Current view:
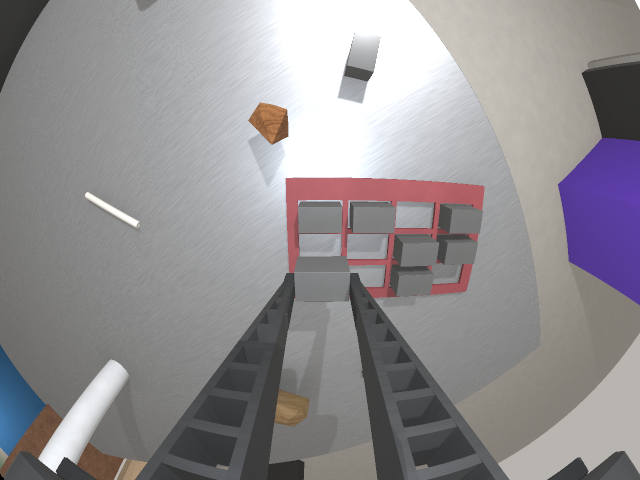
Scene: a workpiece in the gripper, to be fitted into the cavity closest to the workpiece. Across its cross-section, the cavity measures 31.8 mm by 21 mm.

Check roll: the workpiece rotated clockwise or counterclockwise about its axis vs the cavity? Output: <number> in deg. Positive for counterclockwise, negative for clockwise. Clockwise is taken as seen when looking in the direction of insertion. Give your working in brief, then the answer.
Across its leading end, its midline runs from [298, 269] to [345, 269]
Matched to the cavity, that would run from [298, 269] to [345, 269]
So it's rolled about 0°
Final answer: 0

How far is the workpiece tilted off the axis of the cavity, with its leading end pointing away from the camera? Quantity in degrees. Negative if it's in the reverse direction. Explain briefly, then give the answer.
If it were straight, the workpiece would be seen about 25° from end-on
It's seen about 25° from end-on
Its tail end leans 25 - 25 = 0°
Final answer: 0

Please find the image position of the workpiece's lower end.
[322, 269]

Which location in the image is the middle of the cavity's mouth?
[320, 247]

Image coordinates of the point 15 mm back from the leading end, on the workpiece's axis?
[322, 281]

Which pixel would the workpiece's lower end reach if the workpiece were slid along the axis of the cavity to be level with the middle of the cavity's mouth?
[321, 247]

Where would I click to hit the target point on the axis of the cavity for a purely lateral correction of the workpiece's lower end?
[320, 269]
